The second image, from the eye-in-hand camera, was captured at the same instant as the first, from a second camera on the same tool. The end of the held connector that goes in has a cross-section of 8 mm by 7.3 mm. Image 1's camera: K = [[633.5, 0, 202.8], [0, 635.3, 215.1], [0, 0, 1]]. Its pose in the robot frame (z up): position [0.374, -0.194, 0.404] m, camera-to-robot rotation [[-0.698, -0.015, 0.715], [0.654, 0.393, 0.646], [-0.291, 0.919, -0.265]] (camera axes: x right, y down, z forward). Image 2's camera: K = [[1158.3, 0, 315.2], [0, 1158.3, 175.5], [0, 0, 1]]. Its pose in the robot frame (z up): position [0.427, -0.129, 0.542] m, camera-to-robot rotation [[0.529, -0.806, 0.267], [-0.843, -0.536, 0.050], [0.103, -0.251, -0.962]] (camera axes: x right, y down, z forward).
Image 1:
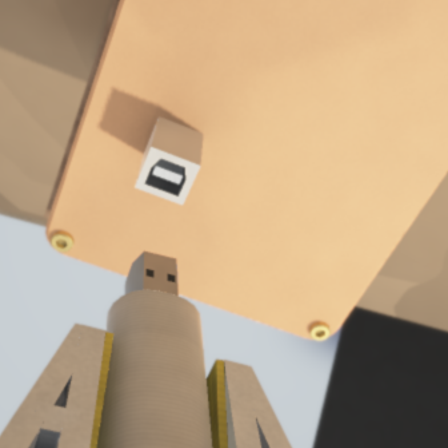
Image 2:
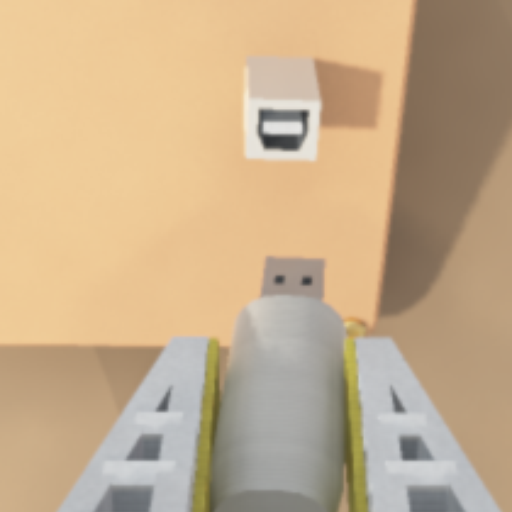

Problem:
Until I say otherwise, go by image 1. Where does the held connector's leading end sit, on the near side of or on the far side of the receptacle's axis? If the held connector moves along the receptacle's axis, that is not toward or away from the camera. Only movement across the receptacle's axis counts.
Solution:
near side
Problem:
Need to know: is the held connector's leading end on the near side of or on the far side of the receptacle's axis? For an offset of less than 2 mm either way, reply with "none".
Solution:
near side
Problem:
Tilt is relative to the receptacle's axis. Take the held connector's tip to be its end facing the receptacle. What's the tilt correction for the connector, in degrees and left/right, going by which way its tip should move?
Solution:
6° right
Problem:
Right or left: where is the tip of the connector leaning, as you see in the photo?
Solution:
left
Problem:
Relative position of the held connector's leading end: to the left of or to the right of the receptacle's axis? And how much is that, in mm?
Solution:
right, 0.7 mm
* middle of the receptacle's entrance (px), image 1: [167, 176]
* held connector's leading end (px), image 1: [153, 270]
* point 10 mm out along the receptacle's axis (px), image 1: [163, 199]
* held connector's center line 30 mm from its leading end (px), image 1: [153, 415]
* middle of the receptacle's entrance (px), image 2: [282, 130]
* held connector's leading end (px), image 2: [295, 278]
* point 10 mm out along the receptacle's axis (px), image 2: [286, 159]
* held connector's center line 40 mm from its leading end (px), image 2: [275, 493]
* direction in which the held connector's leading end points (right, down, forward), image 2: [0.04, -0.49, 0.87]
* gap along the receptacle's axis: 38.4 mm
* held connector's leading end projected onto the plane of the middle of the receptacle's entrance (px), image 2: [281, 145]
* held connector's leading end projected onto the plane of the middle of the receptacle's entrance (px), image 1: [172, 166]
